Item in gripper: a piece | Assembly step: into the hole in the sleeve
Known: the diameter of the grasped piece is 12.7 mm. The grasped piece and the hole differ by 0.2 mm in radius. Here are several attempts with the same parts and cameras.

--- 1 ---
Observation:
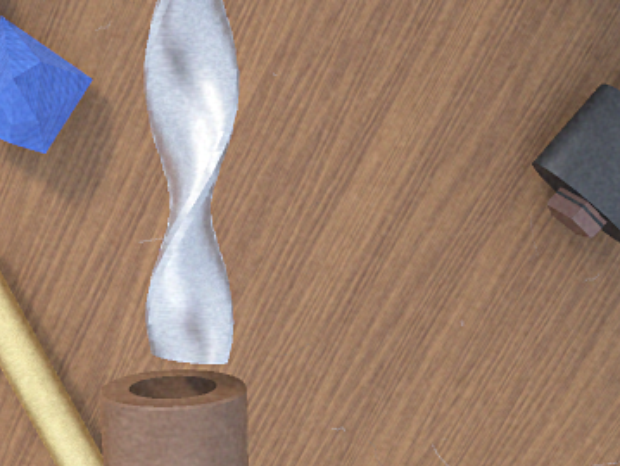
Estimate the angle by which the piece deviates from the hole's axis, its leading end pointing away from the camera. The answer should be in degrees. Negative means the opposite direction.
1

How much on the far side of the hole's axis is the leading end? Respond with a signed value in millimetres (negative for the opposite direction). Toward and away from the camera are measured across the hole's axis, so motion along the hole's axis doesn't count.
-1.5

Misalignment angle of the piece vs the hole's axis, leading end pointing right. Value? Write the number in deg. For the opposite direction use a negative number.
-2

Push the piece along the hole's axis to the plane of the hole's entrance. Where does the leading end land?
(190, 388)

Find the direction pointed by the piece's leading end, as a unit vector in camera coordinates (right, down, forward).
[-0.01, 0.95, 0.30]

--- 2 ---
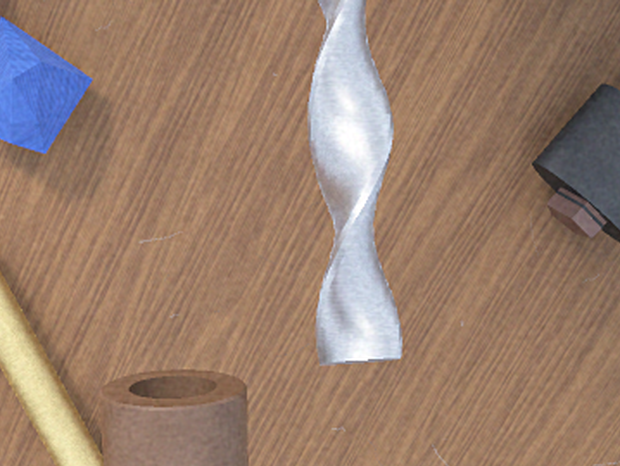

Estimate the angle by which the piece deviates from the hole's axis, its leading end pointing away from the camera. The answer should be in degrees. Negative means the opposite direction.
-18

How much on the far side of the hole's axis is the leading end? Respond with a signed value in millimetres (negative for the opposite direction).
4.3

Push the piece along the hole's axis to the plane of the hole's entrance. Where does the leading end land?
(358, 377)

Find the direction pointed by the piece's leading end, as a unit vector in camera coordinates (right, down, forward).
[0.03, 1.00, -0.03]

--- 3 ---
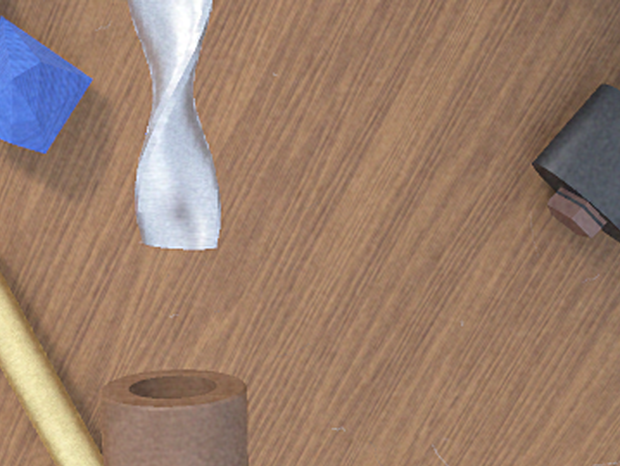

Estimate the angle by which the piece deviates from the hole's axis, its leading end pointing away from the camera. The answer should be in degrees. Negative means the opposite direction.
5

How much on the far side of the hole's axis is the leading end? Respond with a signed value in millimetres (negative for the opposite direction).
6.9

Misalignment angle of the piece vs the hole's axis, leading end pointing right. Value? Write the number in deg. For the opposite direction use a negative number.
0

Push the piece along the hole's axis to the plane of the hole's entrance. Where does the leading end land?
(184, 374)

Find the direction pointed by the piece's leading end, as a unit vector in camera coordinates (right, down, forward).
[0.04, 0.93, 0.38]

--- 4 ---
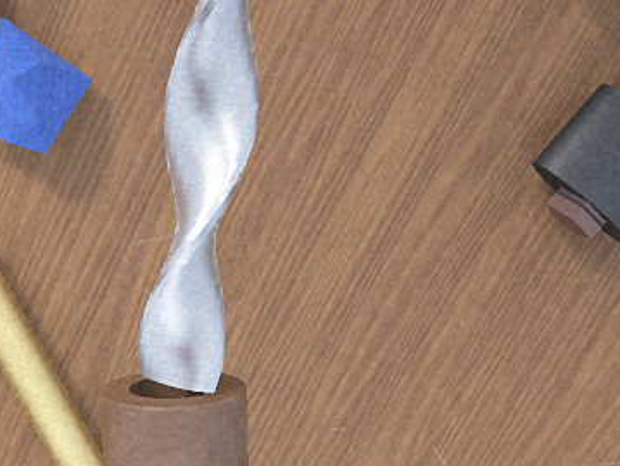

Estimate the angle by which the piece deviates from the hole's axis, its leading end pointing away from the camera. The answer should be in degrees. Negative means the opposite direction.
0

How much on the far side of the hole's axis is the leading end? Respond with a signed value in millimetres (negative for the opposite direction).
-2.6

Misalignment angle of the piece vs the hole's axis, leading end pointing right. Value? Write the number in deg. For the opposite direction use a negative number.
-9

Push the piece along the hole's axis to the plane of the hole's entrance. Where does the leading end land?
(177, 391)

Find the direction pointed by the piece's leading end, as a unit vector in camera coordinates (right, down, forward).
[-0.12, 0.95, 0.29]
